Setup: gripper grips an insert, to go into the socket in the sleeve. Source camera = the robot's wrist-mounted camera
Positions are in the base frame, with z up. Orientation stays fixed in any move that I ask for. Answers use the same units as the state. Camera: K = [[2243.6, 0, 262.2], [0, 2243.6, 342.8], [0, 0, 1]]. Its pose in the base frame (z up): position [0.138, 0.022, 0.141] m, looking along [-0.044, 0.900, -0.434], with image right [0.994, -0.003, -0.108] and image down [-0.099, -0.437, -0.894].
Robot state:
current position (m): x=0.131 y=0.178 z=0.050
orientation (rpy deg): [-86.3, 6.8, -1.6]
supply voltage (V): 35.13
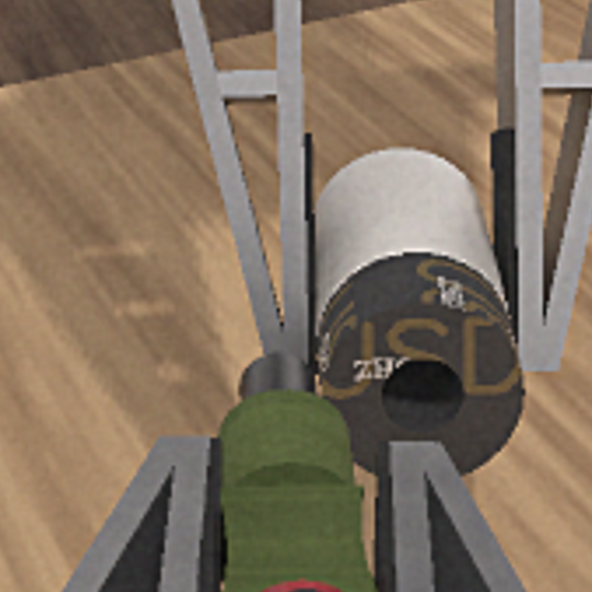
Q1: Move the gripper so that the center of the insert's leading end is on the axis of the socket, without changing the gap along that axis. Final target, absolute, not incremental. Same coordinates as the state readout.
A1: x=0.144 y=0.178 z=0.041
